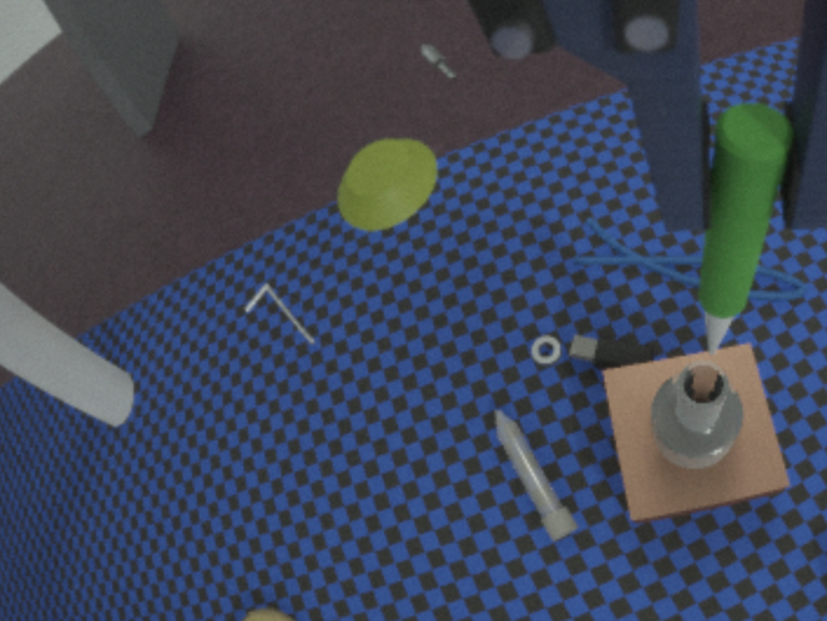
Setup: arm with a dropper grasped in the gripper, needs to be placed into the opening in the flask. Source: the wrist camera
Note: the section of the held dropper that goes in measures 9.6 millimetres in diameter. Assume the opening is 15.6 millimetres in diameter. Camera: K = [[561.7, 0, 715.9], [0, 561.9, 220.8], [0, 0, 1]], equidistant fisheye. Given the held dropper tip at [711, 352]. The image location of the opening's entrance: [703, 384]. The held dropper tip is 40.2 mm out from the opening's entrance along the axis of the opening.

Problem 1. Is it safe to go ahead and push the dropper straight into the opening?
Yes. It's lined up and straight, so guide it straight in.
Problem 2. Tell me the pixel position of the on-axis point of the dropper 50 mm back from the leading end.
[724, 285]
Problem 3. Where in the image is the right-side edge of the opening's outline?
[723, 388]
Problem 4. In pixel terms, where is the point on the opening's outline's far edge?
[707, 365]
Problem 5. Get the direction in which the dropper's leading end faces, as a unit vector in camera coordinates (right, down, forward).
[-0.07, 0.53, 0.85]
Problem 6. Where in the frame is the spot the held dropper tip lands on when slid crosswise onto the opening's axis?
[710, 348]
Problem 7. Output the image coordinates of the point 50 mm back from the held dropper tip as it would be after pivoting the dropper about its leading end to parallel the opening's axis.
[726, 281]
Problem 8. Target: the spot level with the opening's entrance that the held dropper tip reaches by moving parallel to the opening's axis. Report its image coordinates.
[704, 387]
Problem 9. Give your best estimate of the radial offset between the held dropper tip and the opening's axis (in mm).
1 mm
